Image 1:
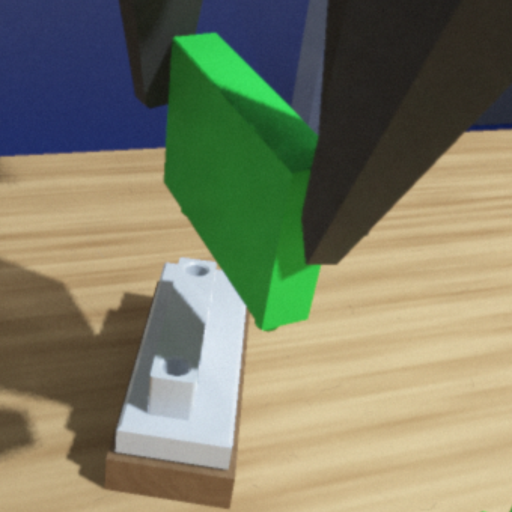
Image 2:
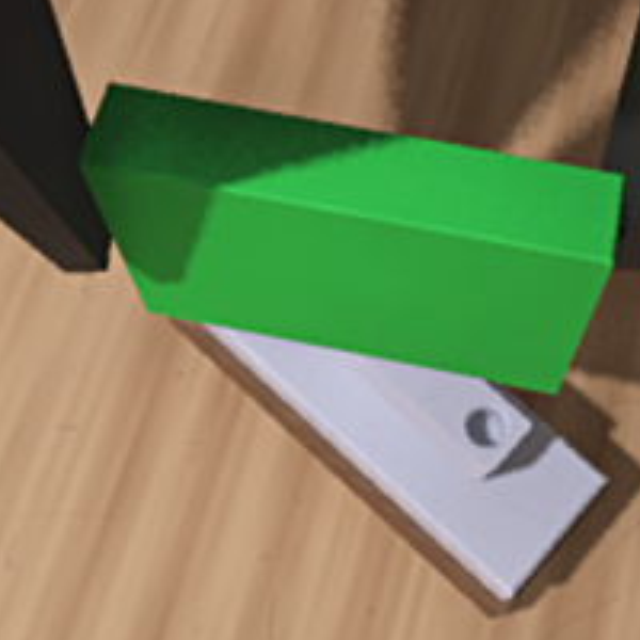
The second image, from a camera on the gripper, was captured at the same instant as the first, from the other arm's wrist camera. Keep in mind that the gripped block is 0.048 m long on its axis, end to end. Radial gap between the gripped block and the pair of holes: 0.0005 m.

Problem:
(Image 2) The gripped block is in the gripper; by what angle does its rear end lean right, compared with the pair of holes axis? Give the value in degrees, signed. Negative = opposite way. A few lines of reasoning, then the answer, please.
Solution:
Bottom at [358, 335]
30 mm back along its center line: [353, 241]
If it were straight, that would be at [379, 263]
The difference has a component of 31.5 px left
At about 7.82 px/mm, that's 31.5 / 7.82 = 4.0 mm
Its rear end leans asin(4.0 / 30) = 8° that way, so its bottom points right
Answer: -8
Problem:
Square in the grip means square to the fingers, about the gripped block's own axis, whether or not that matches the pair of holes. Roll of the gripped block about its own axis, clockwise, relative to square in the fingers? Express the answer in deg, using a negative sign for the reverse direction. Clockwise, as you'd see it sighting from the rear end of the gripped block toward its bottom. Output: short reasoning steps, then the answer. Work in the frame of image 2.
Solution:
Across its bottom, its midline runs from [194, 302] to [526, 368]
Square in the fingers, that would run from [188, 336] to [527, 334]
So it's rolled about 13° clockwise
Answer: 13
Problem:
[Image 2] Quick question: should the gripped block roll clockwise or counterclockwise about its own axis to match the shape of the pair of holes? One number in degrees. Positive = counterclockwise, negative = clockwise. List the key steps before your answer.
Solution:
Across its bottom, its midline runs from [194, 302] to [526, 368]
Matched to the pair of holes, that would run from [237, 236] to [489, 443]
So it's rolled about 29° counterclockwise
Answer: -29
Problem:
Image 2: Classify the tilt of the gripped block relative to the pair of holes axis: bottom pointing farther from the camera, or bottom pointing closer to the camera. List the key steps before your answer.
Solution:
Bottom at [358, 335]
30 mm back along its center line: [353, 241]
If it were straight, that would be at [379, 263]
The difference has a component of 13.3 px farther from the camera
At about 7.22 px/mm, that's 13.3 / 7.22 = 1.8 mm
Its rear end leans asin(1.8 / 30) = 3° that way, so its bottom points closer to the camera
Answer: closer
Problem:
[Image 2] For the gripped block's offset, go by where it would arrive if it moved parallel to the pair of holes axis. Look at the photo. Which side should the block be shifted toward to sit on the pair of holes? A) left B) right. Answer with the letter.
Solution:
B
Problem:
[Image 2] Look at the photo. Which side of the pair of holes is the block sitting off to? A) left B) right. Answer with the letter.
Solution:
A
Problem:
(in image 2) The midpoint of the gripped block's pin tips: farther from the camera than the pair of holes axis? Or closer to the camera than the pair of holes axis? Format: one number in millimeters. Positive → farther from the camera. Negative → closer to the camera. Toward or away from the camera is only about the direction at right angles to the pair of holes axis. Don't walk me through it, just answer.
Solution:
-7.4
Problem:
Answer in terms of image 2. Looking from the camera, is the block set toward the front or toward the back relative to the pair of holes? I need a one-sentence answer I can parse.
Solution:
It is set toward the front.
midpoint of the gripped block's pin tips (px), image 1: [225, 264]
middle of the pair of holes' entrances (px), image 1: [187, 312]
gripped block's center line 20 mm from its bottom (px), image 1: [234, 199]
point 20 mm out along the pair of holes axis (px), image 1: [194, 248]
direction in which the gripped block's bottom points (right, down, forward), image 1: [-0.06, 0.74, 0.67]
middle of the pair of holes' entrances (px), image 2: [385, 334]
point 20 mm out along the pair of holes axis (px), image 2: [400, 294]
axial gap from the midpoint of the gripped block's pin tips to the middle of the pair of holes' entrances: 16.9 mm
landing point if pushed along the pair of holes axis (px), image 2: [349, 365]
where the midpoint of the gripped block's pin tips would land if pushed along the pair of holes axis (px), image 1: [218, 318]
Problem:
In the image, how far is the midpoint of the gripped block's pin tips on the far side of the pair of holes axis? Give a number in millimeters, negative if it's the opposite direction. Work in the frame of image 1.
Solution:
-1.0
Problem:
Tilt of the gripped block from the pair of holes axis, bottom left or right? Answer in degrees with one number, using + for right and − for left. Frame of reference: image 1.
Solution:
0
